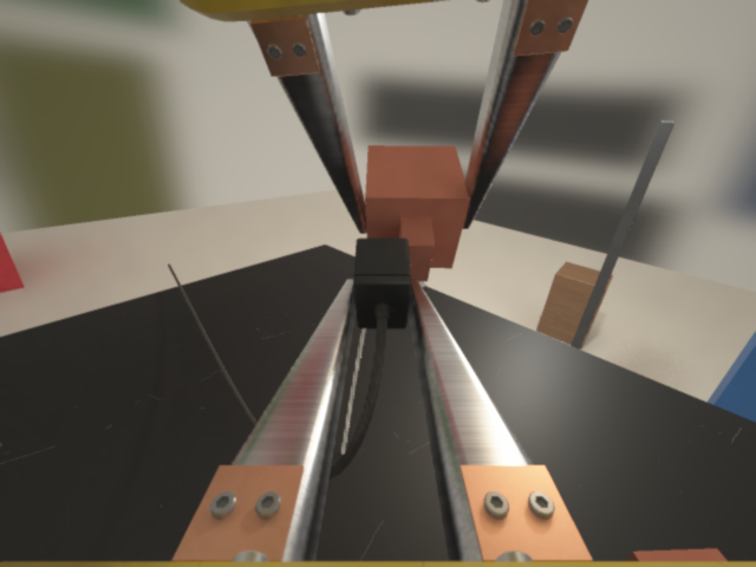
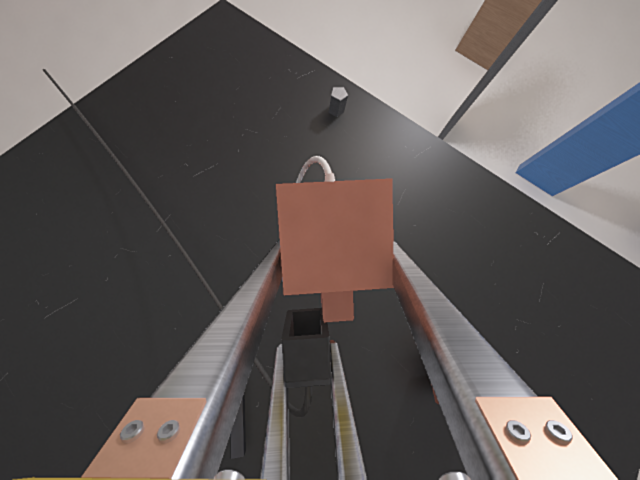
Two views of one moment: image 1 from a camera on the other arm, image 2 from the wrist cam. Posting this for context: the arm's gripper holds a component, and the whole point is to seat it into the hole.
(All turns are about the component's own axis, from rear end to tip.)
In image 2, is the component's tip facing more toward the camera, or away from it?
Away

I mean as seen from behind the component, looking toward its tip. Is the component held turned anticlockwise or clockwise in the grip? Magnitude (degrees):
5 degrees anticlockwise
